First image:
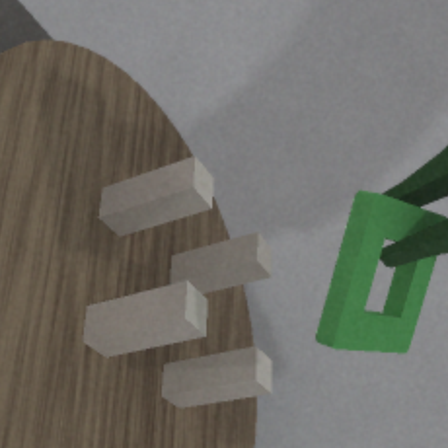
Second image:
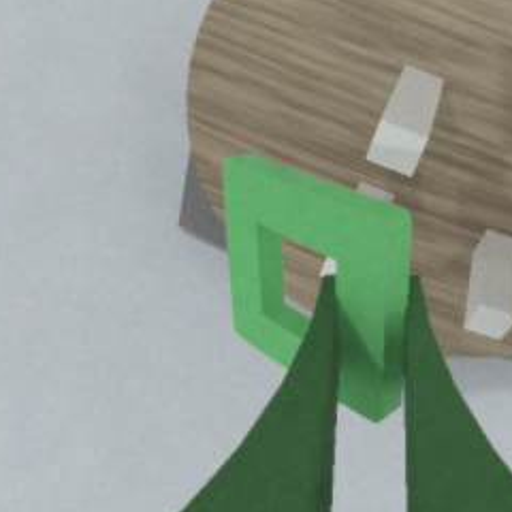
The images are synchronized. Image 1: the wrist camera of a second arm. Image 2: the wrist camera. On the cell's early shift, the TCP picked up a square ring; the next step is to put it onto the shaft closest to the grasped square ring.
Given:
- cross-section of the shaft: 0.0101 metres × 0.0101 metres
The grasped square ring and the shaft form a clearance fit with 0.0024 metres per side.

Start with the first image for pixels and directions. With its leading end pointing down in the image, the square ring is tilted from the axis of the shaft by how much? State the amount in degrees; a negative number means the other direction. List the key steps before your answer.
Leading end at (374, 274)
10 mm back along its center line: (418, 286)
If it were straight, that would be at (424, 263)
The difference has a component of 21.2 px down in the image
At about 5.09 px/mm, that's 21.2 / 5.09 = 4.2 mm
Its tail end leans asin(4.2 / 10) = 25° that way, so its leading end points up in the image
Answer: -25
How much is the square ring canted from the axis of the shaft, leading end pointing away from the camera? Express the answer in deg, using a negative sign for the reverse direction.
+20
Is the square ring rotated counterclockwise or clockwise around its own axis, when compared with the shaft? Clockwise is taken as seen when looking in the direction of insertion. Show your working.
Across its leading end, its midline runs from (353, 345) to (395, 202)
Matched to the shaft, that would run from (339, 338) to (407, 212)
So it's rolled about 23° counterclockwise
Answer: Counterclockwise
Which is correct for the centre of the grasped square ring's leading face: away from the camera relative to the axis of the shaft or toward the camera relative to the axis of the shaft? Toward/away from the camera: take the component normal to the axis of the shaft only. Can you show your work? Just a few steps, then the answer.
The first image: leading end at (374, 274), shaft at (196, 308)
The second image: leading end at (319, 279), shaft at (396, 148)
Let g be the gap along the axis, d the offset away from the first image's camera, and s the offset downward in the first image
s ≈ 1.5 mm
In the first image it looks 36.8 mm out along the axis: 0.89 g + 0.45 d = 36.8
In the second image it looks -3.4 mm across the axis (right is positive): 0.51 d - 0.86 s = -3.4
Solving: g = 43.4 mm, d = -4.1 mm
Answer: Toward
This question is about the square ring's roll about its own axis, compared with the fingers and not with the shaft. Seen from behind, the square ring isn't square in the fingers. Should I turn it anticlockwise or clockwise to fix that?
anticlockwise
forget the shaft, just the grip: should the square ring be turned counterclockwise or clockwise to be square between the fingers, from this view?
counterclockwise
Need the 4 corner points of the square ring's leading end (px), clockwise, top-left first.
(355, 188), (429, 213), (389, 347), (312, 342)
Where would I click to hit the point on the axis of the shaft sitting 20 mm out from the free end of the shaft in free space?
(274, 290)
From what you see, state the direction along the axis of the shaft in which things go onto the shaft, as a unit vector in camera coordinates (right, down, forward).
[-0.85, 0.19, 0.50]
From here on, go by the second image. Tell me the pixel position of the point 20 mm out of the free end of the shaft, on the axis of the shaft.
(374, 206)
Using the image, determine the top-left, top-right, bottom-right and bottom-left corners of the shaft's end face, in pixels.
(380, 119), (428, 138), (411, 176), (365, 158)
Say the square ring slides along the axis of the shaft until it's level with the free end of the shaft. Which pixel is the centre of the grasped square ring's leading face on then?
(384, 131)
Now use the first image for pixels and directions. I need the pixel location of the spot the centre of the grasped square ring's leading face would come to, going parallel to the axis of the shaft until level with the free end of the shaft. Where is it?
(190, 316)
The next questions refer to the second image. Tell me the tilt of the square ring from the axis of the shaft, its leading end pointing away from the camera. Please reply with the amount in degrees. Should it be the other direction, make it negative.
+3
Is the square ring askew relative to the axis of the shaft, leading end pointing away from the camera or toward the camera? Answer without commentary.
Away
